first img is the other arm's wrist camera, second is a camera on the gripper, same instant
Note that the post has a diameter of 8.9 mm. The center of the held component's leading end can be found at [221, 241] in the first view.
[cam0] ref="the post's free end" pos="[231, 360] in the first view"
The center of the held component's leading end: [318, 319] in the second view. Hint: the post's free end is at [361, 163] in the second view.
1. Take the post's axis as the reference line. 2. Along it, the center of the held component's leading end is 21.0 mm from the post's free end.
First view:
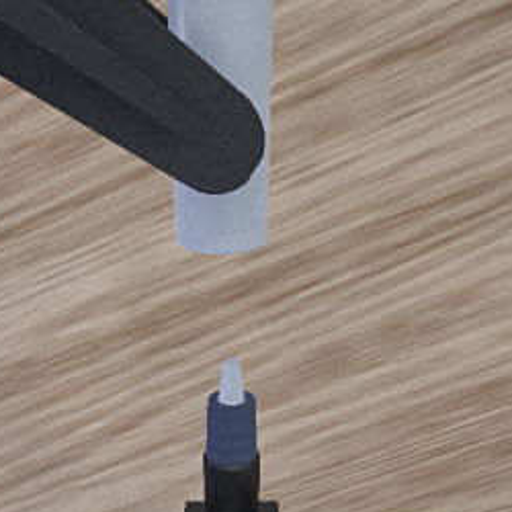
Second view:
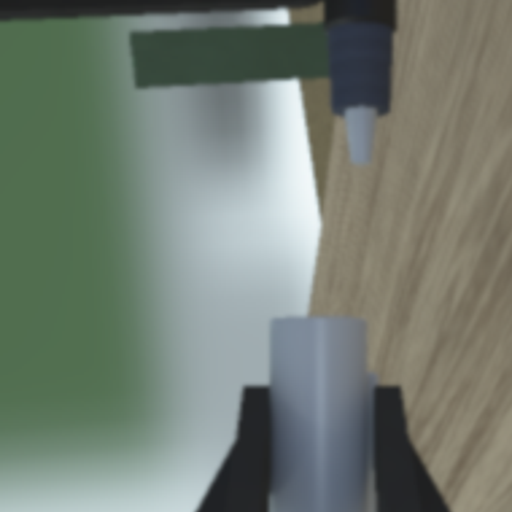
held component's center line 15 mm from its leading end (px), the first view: [221, 127]
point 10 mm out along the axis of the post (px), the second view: [361, 237]
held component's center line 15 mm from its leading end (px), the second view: [318, 432]
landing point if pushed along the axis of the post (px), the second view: [317, 160]
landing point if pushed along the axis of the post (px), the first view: [222, 376]

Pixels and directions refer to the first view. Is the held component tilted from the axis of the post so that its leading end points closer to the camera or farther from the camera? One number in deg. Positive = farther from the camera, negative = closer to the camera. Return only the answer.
0

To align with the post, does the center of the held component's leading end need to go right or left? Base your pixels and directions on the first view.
right

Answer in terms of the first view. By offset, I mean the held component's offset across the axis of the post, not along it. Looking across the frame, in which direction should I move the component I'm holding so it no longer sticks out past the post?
To the right.

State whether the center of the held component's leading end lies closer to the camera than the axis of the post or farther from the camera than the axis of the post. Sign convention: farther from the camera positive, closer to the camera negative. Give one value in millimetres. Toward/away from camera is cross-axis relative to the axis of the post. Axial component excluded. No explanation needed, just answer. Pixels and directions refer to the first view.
-6

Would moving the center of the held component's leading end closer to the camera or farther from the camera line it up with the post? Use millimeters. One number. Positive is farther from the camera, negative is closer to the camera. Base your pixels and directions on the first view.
6

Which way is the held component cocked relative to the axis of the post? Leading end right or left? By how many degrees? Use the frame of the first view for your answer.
0°
